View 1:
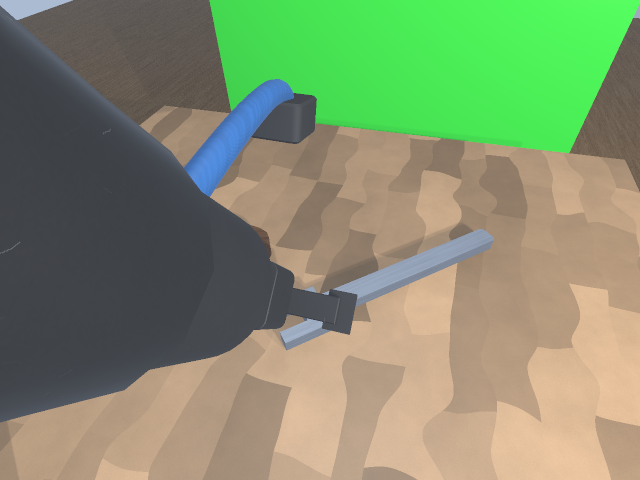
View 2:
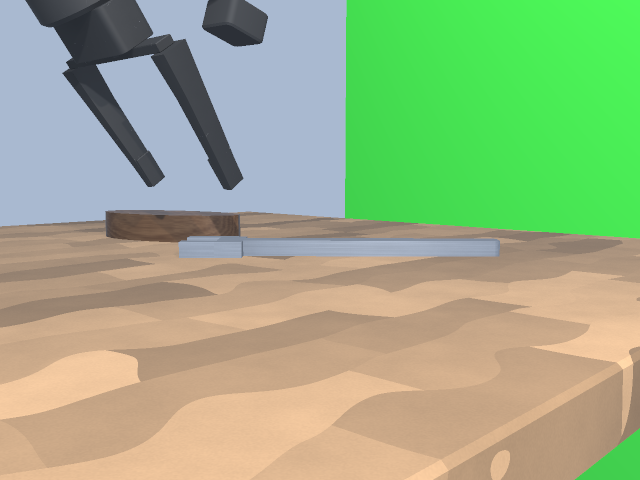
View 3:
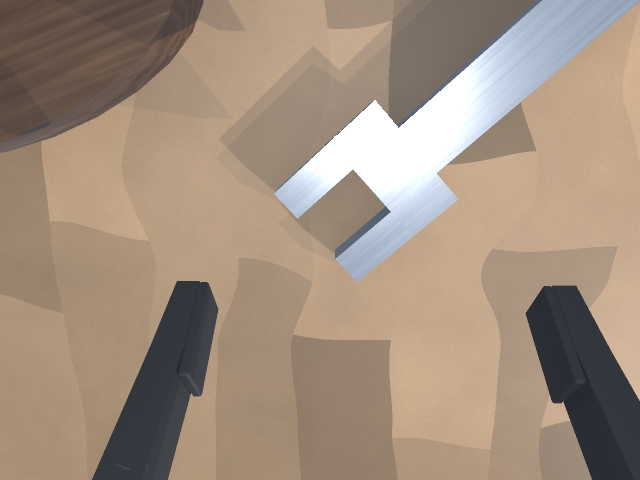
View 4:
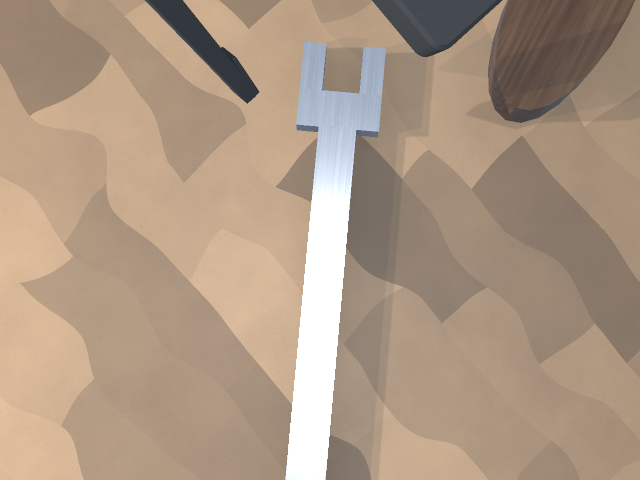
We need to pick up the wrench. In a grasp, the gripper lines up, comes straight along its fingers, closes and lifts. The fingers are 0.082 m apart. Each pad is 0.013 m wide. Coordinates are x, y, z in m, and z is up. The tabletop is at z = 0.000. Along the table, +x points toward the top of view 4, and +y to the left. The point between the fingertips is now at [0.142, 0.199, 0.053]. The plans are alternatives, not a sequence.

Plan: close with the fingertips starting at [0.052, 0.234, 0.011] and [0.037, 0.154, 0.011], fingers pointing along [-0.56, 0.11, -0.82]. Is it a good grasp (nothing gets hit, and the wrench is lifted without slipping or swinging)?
Yes

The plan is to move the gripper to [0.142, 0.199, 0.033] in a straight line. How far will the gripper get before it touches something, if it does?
All the way

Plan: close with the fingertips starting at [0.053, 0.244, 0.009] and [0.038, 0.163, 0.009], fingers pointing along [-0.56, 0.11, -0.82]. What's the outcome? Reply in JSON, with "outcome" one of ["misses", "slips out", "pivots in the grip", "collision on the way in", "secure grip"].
{"outcome": "secure grip"}
